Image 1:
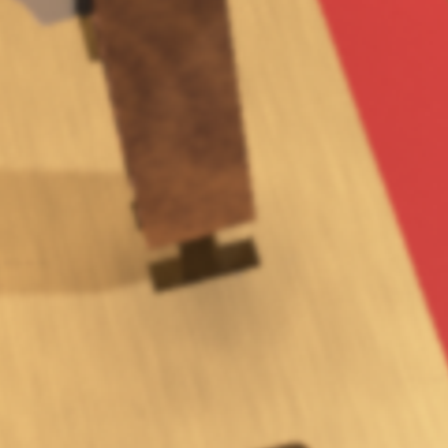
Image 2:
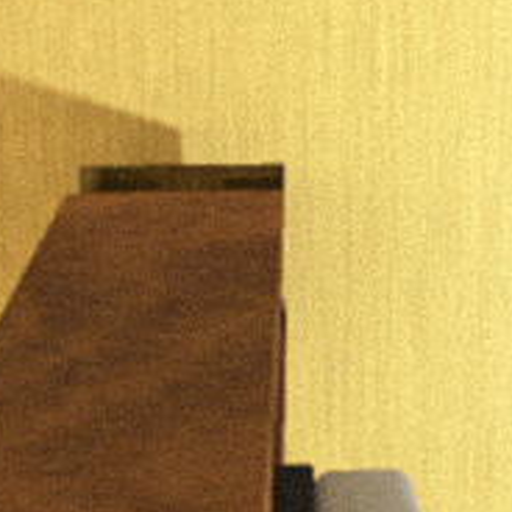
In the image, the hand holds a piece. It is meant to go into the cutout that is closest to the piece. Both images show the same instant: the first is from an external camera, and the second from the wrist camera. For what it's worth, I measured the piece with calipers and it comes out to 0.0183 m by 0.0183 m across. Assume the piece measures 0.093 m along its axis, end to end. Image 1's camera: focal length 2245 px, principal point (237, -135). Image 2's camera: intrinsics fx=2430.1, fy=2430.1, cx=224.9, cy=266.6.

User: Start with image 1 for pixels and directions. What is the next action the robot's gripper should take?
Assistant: It's lined up and straight, so guide it straight in.
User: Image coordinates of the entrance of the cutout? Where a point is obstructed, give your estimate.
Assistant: (195, 233)
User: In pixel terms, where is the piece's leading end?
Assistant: (189, 192)
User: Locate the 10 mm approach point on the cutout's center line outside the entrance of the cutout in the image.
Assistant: (191, 203)
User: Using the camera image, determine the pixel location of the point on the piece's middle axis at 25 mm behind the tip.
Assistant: (175, 112)
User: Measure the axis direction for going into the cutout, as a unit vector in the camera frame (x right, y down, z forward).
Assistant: [0.05, 0.64, 0.77]
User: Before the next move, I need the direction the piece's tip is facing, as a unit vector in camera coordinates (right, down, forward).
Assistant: [0.07, 0.61, 0.79]
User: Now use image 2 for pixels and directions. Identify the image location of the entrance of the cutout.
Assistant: (183, 265)
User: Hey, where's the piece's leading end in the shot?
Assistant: (177, 294)
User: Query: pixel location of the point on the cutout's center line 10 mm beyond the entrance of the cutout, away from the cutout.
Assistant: (180, 286)
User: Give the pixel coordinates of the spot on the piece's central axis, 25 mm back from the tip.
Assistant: (160, 368)
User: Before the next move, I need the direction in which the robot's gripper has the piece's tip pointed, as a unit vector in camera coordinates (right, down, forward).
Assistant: [0.03, -0.21, 0.98]
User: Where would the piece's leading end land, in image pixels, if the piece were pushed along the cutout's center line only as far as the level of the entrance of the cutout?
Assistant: (182, 265)
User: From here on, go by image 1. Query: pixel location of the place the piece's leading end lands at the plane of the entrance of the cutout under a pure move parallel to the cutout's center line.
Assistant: (194, 234)
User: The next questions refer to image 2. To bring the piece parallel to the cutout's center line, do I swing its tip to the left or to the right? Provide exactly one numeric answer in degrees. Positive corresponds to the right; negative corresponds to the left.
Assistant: -1
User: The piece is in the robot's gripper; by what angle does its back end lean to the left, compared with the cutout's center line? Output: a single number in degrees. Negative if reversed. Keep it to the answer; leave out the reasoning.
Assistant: 1
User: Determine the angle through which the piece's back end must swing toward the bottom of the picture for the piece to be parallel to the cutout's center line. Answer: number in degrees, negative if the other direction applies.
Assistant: -1
